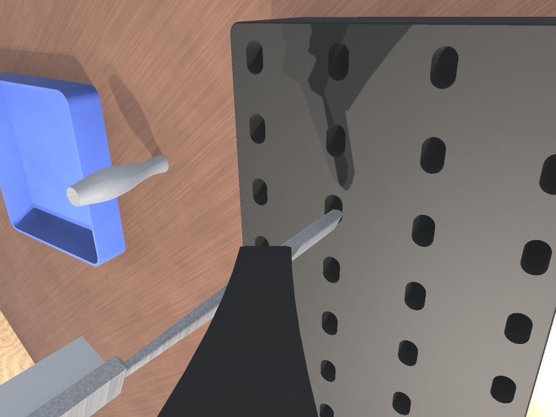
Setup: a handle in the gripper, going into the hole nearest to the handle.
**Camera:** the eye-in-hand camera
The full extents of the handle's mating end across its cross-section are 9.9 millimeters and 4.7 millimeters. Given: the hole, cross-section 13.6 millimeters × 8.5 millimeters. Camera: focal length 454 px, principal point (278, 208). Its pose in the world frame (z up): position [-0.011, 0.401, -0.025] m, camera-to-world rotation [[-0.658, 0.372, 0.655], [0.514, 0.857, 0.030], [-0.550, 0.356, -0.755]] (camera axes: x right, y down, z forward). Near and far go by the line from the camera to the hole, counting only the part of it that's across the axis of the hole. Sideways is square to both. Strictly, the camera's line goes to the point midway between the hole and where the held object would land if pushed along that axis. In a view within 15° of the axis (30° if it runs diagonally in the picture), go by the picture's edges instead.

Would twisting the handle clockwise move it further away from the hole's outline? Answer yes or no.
Yes
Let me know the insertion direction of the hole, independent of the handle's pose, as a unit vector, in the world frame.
[0.00, 0.00, -1.00]
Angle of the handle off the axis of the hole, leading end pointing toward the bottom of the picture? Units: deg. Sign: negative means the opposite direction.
2
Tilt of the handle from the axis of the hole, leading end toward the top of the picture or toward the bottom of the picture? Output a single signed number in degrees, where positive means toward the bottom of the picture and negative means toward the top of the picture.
2
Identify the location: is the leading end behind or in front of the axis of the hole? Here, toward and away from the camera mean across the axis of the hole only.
In front
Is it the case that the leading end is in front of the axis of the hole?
Yes
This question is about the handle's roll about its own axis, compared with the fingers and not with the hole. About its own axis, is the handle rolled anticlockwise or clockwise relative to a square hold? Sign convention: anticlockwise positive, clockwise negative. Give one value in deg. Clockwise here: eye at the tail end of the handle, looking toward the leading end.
-25
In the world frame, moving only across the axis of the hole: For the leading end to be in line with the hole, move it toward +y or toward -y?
-y
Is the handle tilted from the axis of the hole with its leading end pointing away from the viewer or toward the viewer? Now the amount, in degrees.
Toward, 1°
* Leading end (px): (337, 216)
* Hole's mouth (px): (333, 209)
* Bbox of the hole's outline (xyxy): [324, 194, 342, 224]
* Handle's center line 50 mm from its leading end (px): (261, 271)
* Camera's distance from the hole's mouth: 19.6 cm
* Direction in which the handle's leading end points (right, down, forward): [0.58, -0.34, 0.74]
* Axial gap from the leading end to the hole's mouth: 12.0 mm
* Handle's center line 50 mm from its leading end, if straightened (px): (265, 275)
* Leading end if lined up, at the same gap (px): (319, 220)
